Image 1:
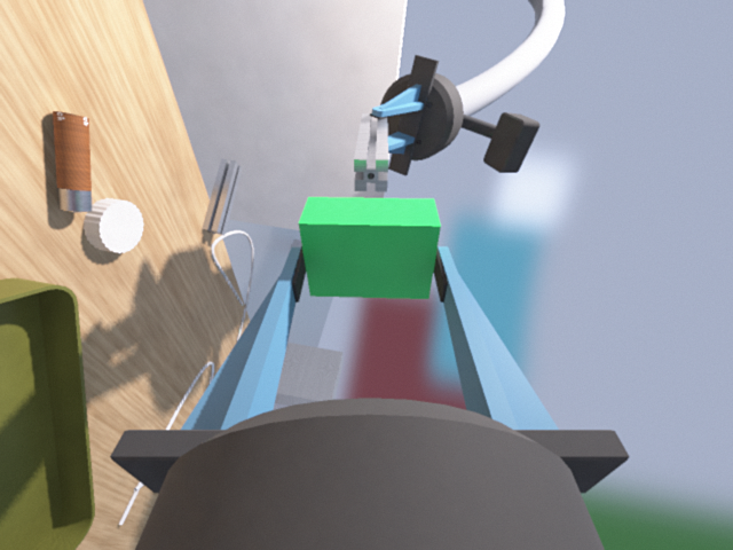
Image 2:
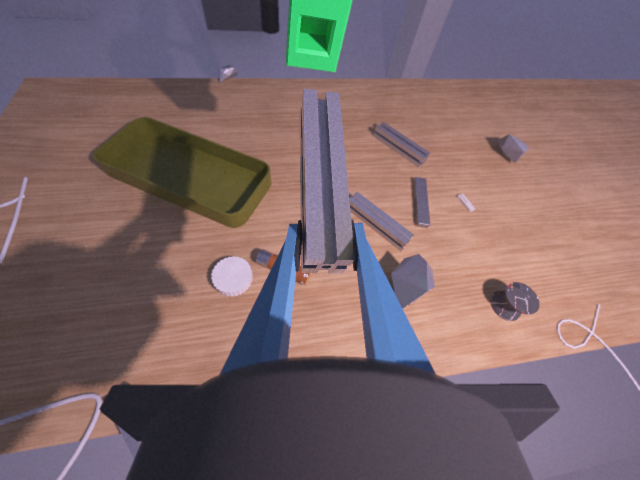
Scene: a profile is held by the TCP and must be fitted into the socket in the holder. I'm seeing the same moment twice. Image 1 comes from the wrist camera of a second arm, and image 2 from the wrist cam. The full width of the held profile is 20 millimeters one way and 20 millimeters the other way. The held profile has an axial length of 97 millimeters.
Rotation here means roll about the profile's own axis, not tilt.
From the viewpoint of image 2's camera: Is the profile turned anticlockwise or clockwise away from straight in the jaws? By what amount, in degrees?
11° clockwise
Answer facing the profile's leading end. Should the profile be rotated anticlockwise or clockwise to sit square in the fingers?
clockwise
